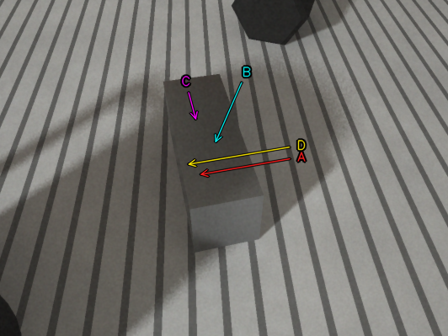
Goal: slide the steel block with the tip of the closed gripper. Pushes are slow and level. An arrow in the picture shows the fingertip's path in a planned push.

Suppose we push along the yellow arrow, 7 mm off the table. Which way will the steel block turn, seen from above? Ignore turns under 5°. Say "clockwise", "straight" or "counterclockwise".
counterclockwise
